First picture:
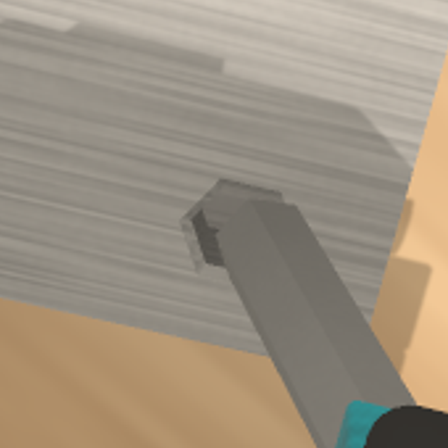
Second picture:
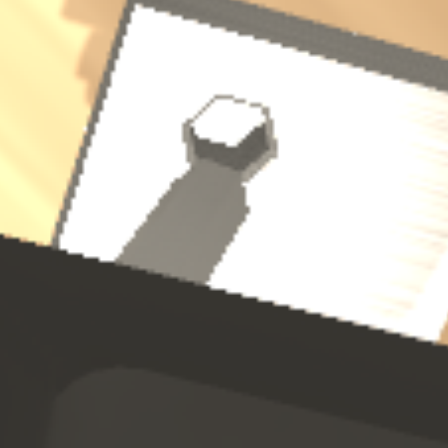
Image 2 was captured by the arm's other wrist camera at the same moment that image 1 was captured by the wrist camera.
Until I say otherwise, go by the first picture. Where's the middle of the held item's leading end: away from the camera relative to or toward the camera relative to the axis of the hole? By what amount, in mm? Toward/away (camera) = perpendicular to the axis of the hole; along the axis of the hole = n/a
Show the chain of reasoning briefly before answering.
The first picture: tip at [261, 238], hole at [239, 234]
The second picture: tip at [211, 196], hole at [229, 140]
Let g be the gap along the axis, d the offset away from the first picture's camera, and s the offset to the right in the first picture
s ≈ 1.7 mm
In the first picture it looks 0.3 mm out along the axis: 0.36 g + 0.93 d - 0.01 s = 0.3
In the second picture it looks 4.7 mm out along the axis: 0.34 g - 0.92 d - 0.2 s = 4.7
Solving: g = 7.7 mm, d = -2.6 mm
Answer: toward, 2.6 mm

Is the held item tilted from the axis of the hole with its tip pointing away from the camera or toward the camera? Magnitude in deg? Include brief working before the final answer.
Tip at [261, 238]
20 mm back along its center line: [327, 357]
If it were straight, that would be at [261, 345]
The difference has a component of 15.3 px away from the camera
At about 13.27 px/mm, that's 15.3 / 13.27 = 1.2 mm
Its tail end leans asin(1.2 / 20) = 3° that way, so its tip points toward the camera
Answer: toward, 3 degrees

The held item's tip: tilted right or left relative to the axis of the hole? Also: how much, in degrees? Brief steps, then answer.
Tip at [261, 238]
20 mm back along its center line: [327, 357]
If it were straight, that would be at [261, 345]
The difference has a component of 66.5 px right
At about 14.45 px/mm, that's 66.5 / 14.45 = 4.6 mm
Its tail end leans asin(4.6 / 20) = 13° that way, so its tip points left
Answer: left, 13 degrees
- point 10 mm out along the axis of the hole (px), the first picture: [238, 282]
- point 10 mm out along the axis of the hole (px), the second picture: [234, 179]
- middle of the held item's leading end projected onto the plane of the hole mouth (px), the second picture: [208, 166]
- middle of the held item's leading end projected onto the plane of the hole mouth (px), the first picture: [260, 203]
